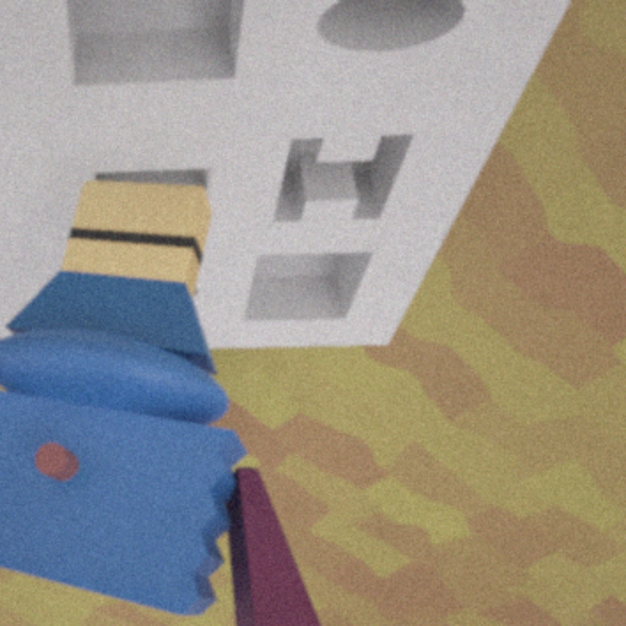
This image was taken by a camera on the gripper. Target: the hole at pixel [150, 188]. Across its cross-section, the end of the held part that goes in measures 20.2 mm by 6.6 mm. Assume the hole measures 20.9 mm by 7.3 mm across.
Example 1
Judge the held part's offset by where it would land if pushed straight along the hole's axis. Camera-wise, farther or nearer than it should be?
Nearer
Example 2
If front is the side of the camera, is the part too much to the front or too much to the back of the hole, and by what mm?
Too much to the front, 14.5 mm.
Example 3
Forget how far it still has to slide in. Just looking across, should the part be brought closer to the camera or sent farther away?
farther away
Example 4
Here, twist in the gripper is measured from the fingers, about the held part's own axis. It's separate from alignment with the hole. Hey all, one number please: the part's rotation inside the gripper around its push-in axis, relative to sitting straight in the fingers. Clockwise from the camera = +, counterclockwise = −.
-20°
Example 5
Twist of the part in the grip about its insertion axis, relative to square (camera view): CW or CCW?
CCW
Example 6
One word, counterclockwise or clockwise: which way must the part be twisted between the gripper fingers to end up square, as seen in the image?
clockwise
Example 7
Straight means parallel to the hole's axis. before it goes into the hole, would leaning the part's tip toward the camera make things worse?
yes
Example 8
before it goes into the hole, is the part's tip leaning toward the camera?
yes
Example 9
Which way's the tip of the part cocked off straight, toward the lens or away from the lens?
Toward
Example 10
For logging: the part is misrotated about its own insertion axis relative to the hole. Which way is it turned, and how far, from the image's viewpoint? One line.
counterclockwise 13 degrees
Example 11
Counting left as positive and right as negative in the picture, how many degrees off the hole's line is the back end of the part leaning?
14°
